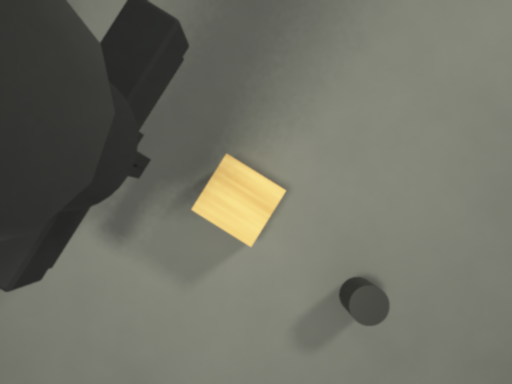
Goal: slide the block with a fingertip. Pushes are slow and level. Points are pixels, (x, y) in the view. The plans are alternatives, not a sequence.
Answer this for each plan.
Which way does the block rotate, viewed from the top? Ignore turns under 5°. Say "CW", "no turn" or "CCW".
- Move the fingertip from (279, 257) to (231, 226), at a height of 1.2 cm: CW
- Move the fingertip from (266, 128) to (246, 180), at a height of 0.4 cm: no turn
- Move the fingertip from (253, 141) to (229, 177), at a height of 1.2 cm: CCW
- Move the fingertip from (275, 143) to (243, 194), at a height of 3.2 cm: no turn
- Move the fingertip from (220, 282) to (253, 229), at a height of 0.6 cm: CCW
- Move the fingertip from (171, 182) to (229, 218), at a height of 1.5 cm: CCW
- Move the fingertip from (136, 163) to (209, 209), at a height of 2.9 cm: CCW
